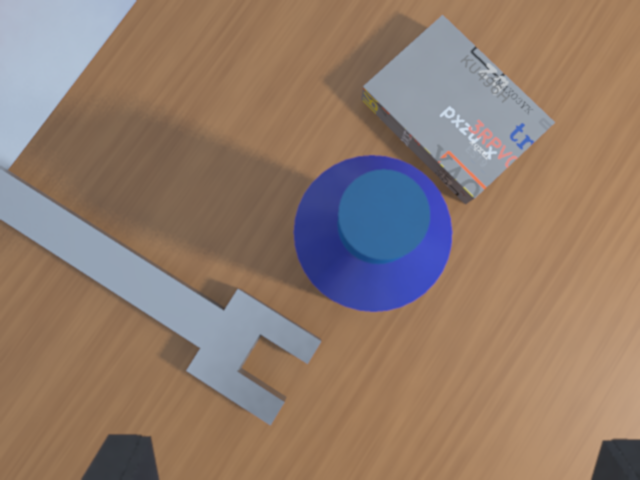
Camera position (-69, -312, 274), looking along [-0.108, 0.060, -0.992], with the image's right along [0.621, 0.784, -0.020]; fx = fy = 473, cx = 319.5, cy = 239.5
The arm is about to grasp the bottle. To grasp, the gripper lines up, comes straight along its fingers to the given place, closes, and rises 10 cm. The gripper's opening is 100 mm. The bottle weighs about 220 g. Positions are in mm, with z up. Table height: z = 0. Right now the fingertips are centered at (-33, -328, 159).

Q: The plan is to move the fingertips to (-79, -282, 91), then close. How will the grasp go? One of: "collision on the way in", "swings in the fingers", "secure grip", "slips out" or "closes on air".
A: secure grip

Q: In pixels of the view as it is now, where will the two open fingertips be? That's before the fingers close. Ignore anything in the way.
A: (245, 230) and (503, 230)
